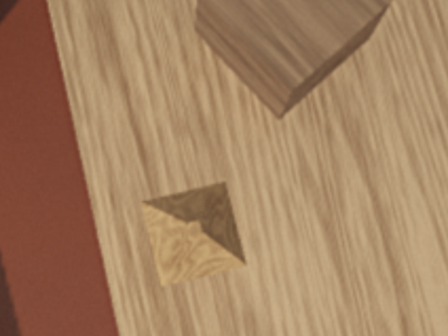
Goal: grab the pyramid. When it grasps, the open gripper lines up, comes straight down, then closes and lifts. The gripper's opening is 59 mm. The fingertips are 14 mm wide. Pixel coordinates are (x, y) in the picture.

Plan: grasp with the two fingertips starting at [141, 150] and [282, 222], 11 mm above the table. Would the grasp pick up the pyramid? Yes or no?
No
